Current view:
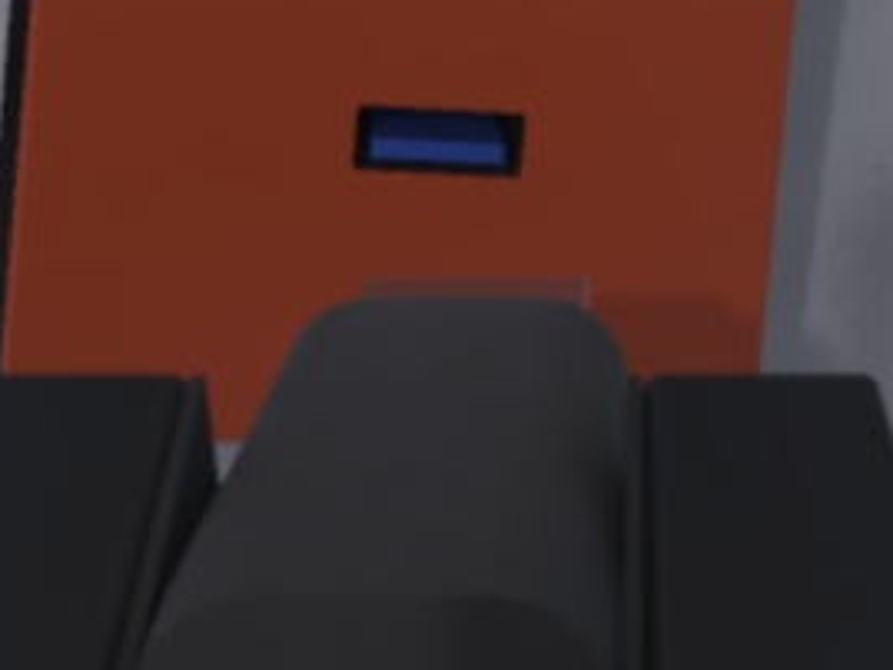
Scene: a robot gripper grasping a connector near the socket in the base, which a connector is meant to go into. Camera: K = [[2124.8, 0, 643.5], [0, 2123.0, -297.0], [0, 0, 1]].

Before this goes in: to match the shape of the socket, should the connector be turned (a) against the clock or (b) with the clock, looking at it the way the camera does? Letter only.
b

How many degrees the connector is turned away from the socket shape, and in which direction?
5° counterclockwise

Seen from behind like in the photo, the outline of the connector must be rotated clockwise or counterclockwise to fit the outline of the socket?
clockwise

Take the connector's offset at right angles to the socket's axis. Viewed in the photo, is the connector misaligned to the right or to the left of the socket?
Left

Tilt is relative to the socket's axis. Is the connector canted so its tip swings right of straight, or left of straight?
Right

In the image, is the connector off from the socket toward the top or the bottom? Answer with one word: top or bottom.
top
